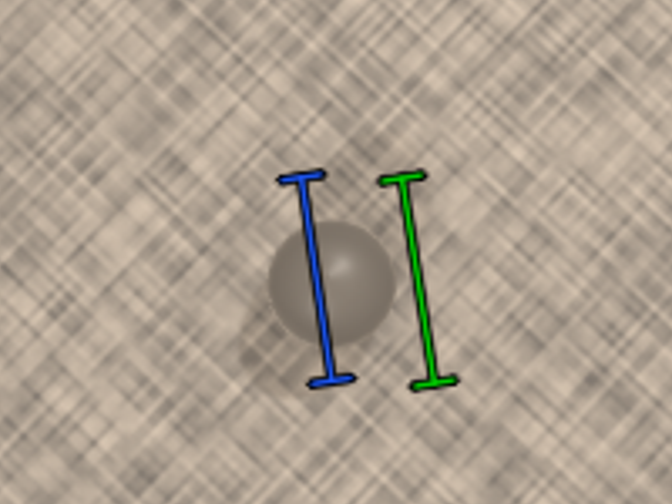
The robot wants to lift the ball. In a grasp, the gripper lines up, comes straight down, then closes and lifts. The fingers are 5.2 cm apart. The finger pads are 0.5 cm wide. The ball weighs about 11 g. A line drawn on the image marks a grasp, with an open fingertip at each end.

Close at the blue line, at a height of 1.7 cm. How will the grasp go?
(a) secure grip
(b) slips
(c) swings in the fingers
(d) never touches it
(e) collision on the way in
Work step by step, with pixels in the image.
Open fingertips: (301, 177) and (331, 381)
Way in: clear.
The fingers overlap it by 1.6 cm from their tips.
Width at the pads: 3.2 cm
Once gripped, the pads press on it about 10° from head-on.
Weight: about 11 g
Center of mass: (332, 283), 0.4 cm horizontally from the middle of where it's gripped
The pads can hold that.
Answer: a
